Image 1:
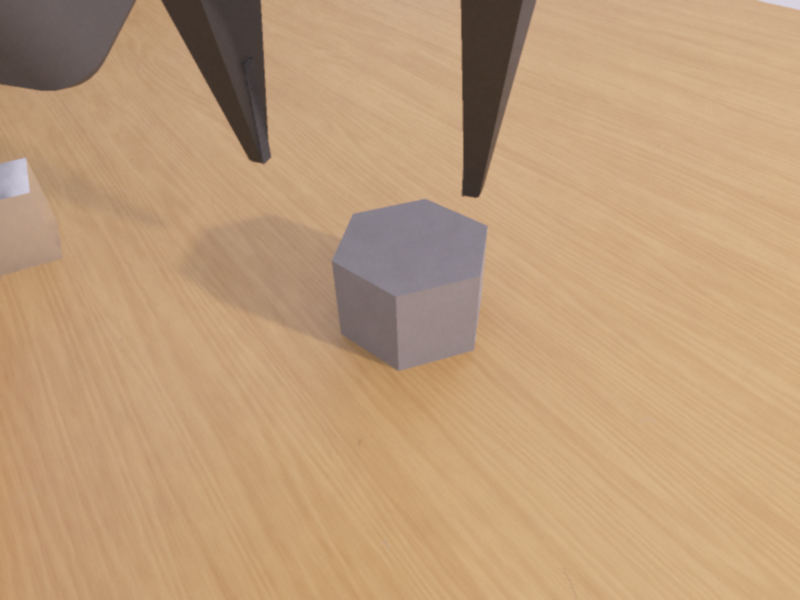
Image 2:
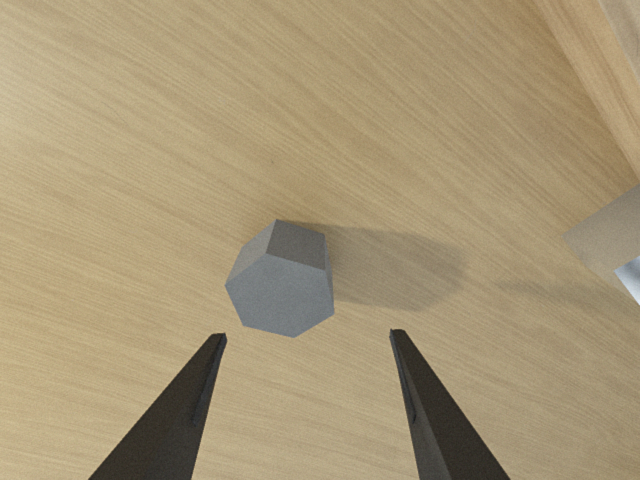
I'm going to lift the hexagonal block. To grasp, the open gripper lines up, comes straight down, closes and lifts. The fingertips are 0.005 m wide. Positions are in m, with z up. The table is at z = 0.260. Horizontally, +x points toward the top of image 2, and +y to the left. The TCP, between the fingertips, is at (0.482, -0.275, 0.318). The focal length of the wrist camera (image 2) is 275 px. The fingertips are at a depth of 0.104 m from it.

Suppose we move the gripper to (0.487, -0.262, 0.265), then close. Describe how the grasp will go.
It's held firmly, and lifts cleanly.

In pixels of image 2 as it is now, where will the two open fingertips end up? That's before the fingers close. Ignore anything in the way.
(228, 250) and (344, 246)
